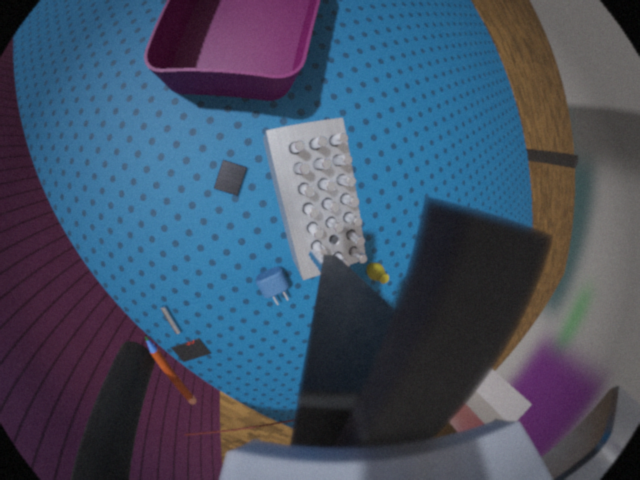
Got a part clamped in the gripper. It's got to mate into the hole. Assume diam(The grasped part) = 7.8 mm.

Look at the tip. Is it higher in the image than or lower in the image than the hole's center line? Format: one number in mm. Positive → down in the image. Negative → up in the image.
-3.5
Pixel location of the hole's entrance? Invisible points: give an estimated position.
(334, 240)
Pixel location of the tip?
(313, 254)
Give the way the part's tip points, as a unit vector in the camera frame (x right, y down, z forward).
[-0.31, -0.31, 0.90]
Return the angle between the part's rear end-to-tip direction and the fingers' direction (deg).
18 degrees
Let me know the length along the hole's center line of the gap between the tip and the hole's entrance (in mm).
35.7 mm
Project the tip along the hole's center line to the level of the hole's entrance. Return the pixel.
(302, 239)
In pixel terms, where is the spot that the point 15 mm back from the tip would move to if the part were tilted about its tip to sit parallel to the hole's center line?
(319, 262)
